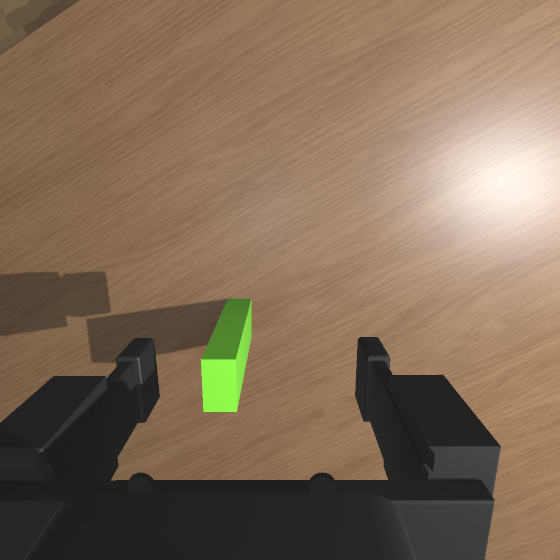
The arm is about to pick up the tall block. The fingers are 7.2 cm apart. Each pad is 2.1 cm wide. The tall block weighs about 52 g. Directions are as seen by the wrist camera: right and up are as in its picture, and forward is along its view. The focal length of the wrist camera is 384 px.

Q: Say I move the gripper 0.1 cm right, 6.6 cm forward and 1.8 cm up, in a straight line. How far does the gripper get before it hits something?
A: All the way

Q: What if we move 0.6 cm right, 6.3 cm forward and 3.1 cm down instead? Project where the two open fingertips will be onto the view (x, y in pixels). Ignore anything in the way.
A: [206, 398] and [343, 398]

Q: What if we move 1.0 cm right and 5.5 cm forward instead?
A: [211, 343] and [354, 342]

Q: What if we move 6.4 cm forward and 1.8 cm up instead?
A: [195, 306] and [332, 305]

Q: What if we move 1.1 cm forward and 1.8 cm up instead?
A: [166, 315] and [350, 314]
